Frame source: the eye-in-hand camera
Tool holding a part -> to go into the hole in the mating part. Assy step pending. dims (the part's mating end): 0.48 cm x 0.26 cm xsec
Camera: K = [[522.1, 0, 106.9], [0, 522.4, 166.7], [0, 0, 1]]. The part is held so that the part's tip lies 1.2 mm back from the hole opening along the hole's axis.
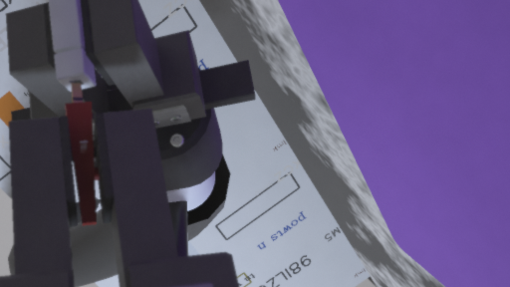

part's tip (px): (76, 86)
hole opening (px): (77, 83)
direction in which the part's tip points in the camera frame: [-0.10, -0.96, 0.25]
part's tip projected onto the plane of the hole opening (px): (75, 81)
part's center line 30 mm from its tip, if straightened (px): (88, 197)
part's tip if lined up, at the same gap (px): (77, 87)
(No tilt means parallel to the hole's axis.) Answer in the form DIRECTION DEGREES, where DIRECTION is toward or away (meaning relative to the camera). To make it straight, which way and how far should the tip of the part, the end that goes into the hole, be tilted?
toward 2
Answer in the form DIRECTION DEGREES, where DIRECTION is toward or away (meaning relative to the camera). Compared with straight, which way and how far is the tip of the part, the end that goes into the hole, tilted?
away 2
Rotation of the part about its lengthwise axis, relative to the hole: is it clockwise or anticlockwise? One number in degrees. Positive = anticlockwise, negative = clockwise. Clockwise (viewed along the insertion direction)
-20
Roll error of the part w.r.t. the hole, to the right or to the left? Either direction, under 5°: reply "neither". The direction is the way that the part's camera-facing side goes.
right
